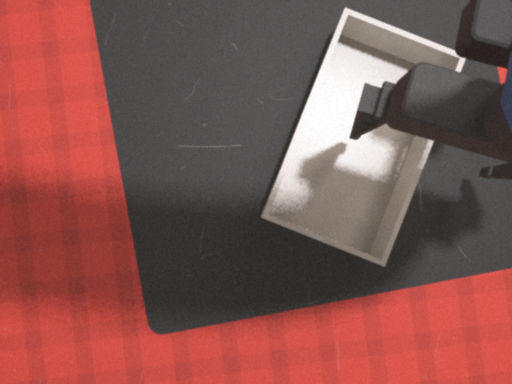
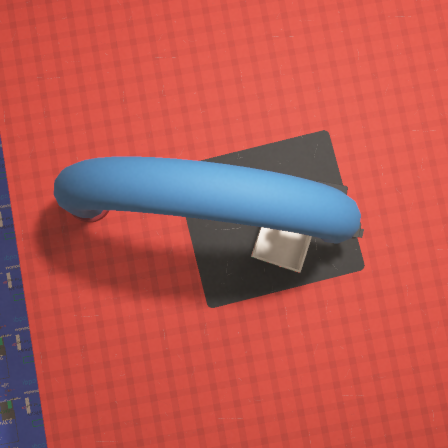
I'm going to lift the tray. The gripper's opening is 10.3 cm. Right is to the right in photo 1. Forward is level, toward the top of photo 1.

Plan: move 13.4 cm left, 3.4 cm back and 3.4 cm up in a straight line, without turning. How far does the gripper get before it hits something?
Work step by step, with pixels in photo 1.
Path of the gripper's tip: (418, 154) to (253, 195)
Height above the table: 2.8 cm to 6.1 cm
After 4.8 cm, a finger hits the tray at (297, 141).
Answer: About 4.8 cm
